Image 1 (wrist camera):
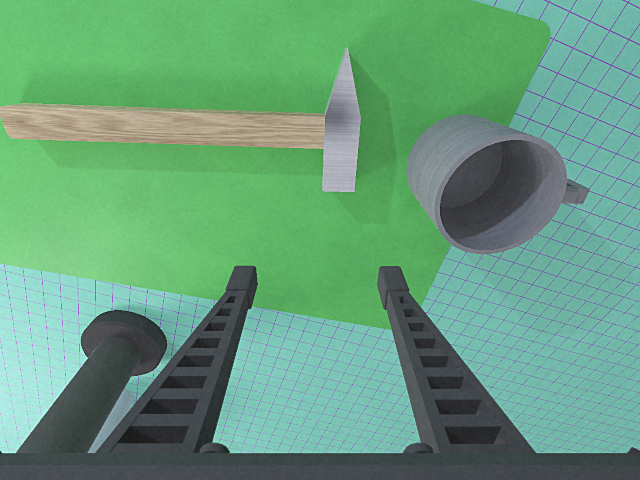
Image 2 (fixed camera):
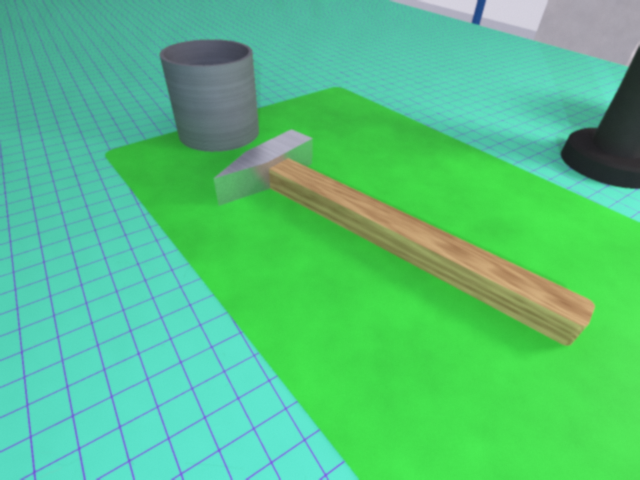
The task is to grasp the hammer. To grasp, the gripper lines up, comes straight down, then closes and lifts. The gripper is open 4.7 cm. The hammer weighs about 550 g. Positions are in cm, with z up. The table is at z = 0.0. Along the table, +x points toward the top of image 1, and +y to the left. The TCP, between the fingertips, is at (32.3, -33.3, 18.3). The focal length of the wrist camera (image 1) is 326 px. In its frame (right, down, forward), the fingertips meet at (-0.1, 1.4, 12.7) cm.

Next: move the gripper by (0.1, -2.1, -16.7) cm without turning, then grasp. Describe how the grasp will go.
It's held firmly, and lifts cleanly.

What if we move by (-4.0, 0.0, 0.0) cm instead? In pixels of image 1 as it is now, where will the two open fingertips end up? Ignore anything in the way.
(265, 348) and (370, 348)

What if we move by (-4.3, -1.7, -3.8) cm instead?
(306, 300) and (391, 300)

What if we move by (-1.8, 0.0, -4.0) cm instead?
(272, 260) and (362, 260)

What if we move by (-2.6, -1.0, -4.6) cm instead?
(292, 266) and (378, 266)
